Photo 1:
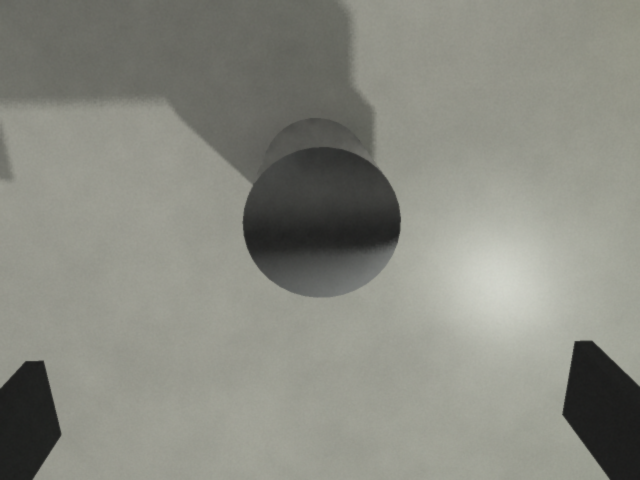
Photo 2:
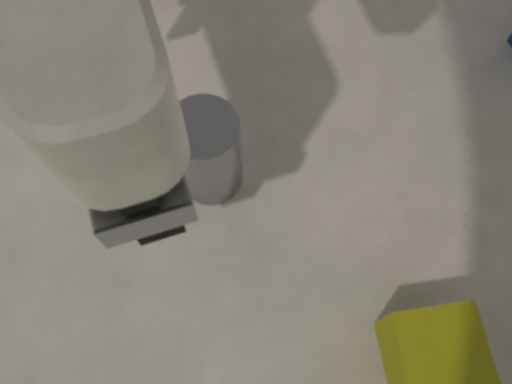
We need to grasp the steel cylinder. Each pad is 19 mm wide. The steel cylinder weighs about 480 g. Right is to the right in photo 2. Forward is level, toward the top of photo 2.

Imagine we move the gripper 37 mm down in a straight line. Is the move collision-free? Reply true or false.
true
